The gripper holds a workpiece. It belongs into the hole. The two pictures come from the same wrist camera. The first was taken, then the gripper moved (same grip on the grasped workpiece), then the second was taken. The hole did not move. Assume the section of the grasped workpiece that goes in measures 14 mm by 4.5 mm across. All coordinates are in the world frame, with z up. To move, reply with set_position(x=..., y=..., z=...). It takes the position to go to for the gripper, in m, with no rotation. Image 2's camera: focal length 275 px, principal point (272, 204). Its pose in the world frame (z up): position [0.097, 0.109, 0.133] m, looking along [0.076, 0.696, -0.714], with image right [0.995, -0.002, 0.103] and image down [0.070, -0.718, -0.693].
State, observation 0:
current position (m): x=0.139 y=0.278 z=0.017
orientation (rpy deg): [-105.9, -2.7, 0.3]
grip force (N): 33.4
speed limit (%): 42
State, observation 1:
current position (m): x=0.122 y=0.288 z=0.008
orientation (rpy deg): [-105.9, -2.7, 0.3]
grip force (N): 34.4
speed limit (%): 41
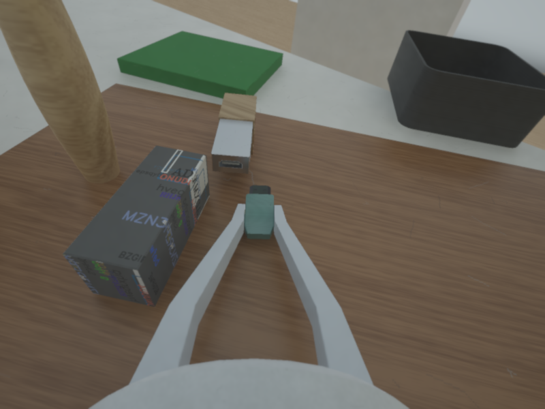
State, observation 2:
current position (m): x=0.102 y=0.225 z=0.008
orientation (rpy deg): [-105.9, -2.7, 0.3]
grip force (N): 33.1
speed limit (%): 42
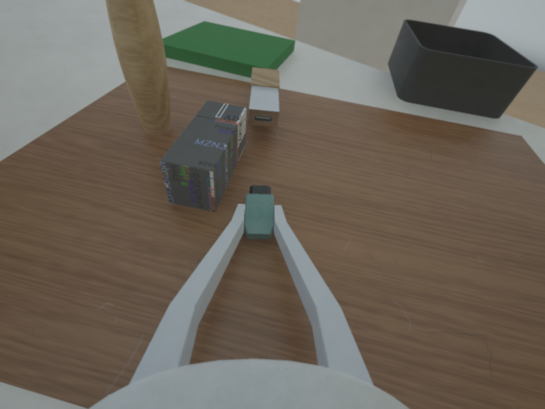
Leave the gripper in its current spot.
set_position(x=0.102, y=0.225, z=0.008)
